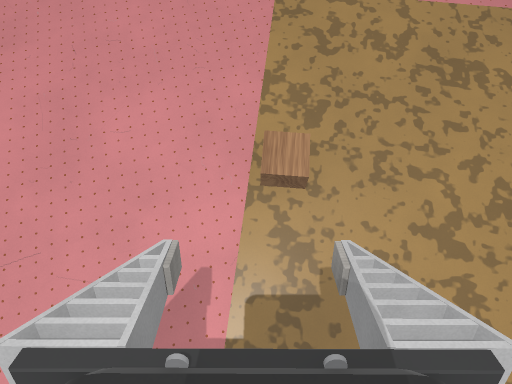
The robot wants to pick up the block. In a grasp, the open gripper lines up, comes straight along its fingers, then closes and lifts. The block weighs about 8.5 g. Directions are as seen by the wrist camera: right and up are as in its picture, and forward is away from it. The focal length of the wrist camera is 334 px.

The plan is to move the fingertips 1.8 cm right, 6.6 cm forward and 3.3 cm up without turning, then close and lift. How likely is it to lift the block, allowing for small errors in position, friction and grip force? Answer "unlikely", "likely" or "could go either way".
unlikely

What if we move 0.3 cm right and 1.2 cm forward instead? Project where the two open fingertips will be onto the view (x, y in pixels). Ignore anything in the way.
(194, 247) and (333, 248)

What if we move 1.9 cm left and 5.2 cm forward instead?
(167, 235) and (274, 235)

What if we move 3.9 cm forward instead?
(198, 238) and (314, 239)

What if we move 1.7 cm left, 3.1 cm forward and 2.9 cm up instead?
(159, 177) and (280, 178)
